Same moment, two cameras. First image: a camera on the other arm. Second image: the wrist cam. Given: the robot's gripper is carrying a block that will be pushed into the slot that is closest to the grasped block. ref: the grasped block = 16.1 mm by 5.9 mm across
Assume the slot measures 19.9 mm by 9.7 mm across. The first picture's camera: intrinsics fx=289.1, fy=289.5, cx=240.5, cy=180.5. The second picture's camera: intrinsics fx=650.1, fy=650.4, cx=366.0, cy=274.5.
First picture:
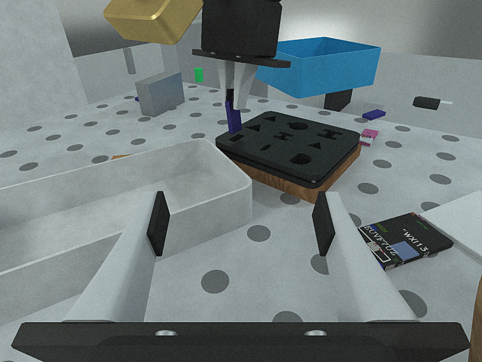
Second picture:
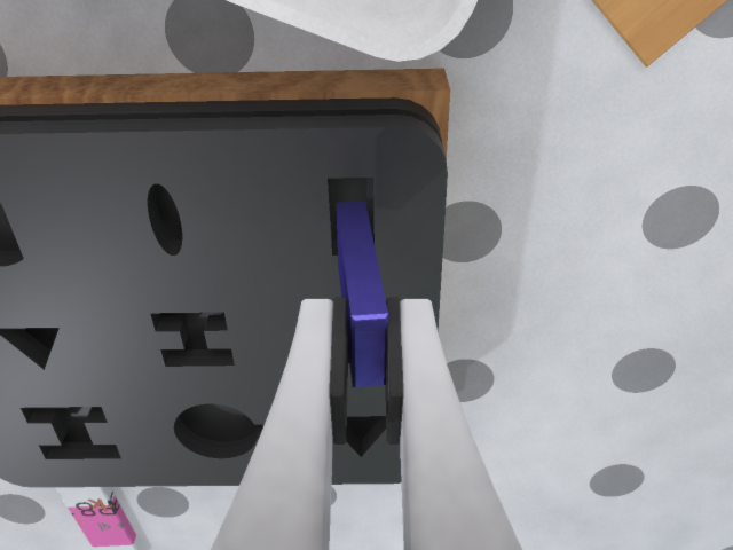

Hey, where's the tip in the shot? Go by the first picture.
(235, 131)
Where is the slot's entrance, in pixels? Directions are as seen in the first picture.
(236, 137)
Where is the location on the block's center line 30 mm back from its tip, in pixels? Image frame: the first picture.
(232, 105)
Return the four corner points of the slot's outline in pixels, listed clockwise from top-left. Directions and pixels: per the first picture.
(227, 139), (238, 133), (245, 135), (234, 142)
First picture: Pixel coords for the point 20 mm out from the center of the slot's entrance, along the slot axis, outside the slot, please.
(236, 121)
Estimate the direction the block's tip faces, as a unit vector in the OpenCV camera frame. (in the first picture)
[0.11, 0.86, 0.50]
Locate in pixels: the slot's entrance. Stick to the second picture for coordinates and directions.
(351, 218)
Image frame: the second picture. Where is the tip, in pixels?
(351, 234)
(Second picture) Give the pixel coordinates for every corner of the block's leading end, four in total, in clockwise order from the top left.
(338, 203), (362, 202), (362, 262), (340, 264)
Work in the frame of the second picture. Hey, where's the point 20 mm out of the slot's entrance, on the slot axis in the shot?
(350, 271)
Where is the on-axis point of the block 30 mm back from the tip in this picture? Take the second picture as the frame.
(365, 328)
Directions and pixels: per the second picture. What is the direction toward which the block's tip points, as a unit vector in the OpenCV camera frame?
[-0.10, -0.59, 0.80]
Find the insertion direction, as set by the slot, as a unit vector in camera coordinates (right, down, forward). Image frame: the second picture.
[0.00, -0.60, 0.80]
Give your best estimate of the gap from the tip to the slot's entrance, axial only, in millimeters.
8.4 mm
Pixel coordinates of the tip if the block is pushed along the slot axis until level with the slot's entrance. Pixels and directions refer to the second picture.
(351, 213)
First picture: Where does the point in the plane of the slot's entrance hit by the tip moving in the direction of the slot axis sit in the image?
(235, 138)
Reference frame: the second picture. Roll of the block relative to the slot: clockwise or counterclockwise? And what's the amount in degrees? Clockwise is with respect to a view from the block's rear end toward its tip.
Clockwise, 1.1 degrees
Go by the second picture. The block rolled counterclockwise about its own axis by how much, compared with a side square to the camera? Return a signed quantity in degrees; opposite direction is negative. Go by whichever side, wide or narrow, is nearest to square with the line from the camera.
-6.7
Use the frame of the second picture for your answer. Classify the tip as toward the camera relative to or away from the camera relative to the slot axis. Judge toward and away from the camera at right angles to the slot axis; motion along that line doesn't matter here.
Toward
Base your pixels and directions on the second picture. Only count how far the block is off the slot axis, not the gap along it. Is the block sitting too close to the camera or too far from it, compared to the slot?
Too close
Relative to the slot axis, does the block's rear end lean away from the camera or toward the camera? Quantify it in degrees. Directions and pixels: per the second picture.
Toward, 0.3 degrees
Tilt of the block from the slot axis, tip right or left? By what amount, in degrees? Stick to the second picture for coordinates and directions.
Left, 6.0 degrees
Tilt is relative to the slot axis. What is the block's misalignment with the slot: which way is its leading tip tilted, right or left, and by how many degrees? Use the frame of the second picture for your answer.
Left, 6.0 degrees
